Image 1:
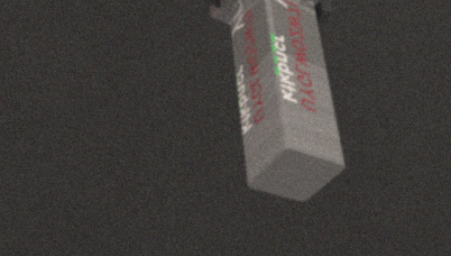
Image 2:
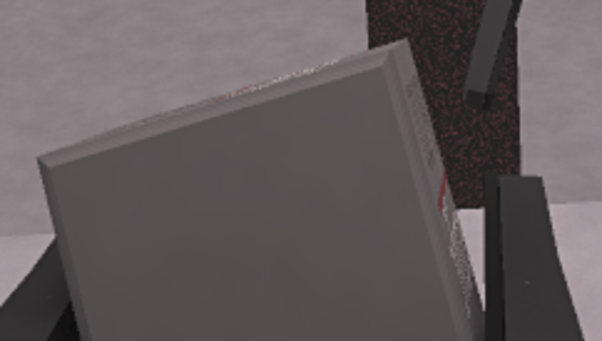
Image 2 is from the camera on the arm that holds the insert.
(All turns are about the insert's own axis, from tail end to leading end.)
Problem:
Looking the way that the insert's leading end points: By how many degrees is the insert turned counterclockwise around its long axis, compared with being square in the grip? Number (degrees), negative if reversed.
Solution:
15.7
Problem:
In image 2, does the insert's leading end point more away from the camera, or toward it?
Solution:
Away
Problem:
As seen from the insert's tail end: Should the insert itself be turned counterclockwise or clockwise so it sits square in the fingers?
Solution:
Clockwise
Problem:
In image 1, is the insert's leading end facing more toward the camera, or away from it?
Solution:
Toward
